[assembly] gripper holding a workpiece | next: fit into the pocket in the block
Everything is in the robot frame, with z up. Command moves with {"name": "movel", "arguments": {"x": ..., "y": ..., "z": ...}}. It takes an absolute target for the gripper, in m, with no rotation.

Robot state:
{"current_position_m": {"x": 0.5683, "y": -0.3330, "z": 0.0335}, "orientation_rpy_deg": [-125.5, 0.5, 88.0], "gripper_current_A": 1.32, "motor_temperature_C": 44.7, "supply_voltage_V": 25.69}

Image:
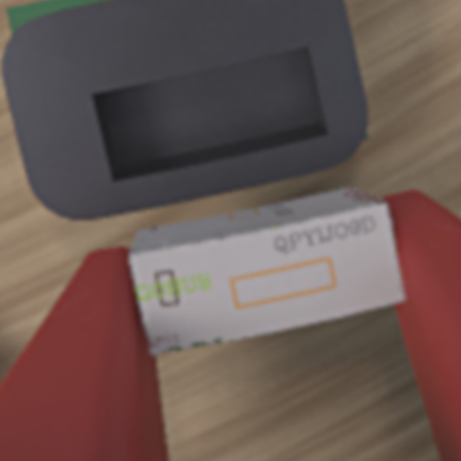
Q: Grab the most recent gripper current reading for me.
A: 1.32 A
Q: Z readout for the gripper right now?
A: 0.0335 m
